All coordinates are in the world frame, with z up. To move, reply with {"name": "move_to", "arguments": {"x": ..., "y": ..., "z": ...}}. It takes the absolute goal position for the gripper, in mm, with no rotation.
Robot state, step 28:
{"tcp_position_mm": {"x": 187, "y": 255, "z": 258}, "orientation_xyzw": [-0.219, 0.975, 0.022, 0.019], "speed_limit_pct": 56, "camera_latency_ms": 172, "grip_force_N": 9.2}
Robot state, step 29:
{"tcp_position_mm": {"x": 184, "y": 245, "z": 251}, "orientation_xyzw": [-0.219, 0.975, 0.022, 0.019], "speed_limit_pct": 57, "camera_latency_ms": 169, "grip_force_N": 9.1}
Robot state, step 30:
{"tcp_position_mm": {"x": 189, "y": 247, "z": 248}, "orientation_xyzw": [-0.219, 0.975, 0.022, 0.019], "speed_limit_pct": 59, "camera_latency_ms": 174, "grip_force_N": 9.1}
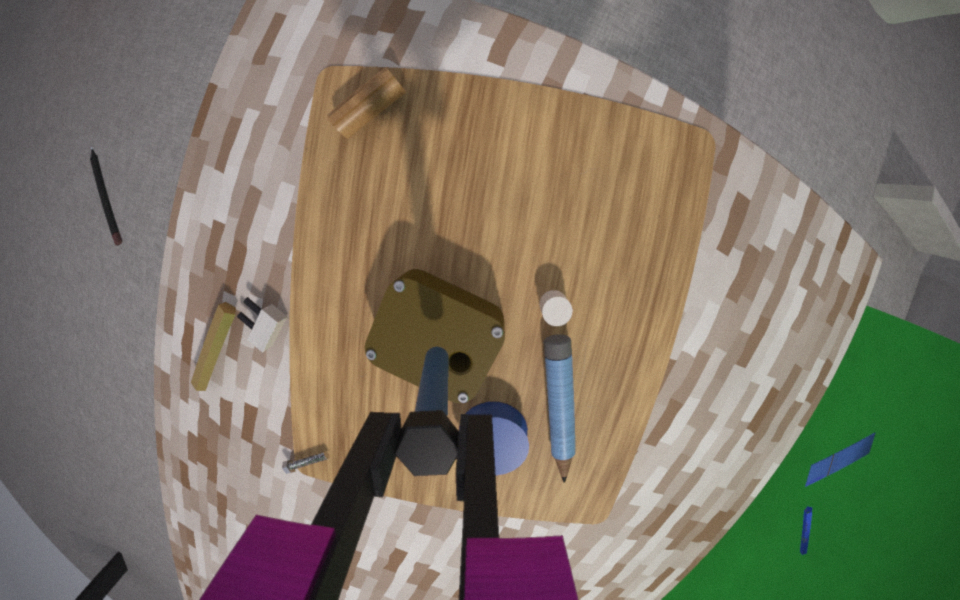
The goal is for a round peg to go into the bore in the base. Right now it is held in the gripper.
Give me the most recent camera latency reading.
174 ms
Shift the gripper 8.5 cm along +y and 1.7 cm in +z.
{"name": "move_to", "arguments": {"x": 189, "y": 332, "z": 265}}
